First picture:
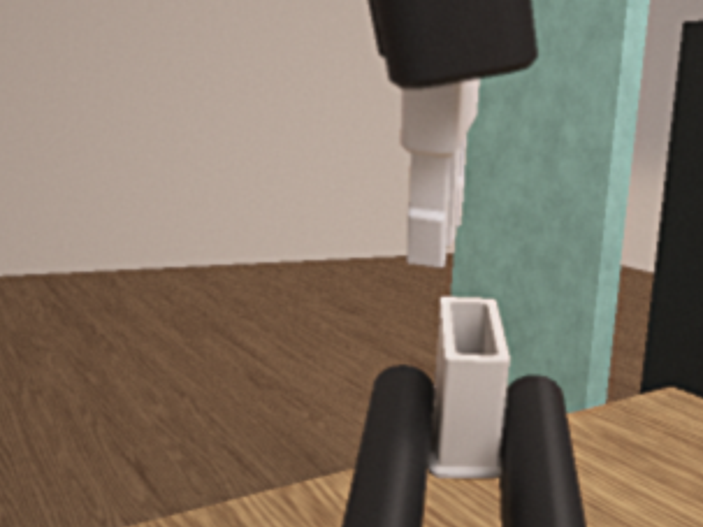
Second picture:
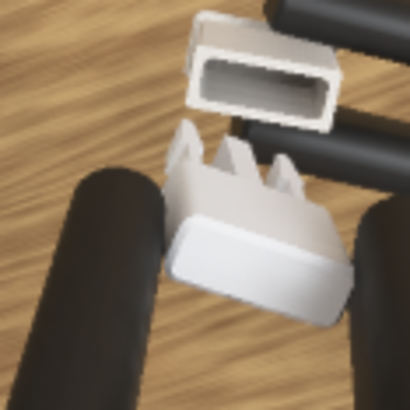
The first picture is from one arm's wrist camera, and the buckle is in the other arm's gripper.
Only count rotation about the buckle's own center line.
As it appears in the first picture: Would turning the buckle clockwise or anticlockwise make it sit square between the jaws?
Anticlockwise

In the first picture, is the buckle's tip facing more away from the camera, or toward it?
Away

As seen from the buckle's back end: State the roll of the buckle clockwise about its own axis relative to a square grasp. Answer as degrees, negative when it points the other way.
17

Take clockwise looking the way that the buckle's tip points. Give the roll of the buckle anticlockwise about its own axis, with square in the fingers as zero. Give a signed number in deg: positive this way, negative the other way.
-17
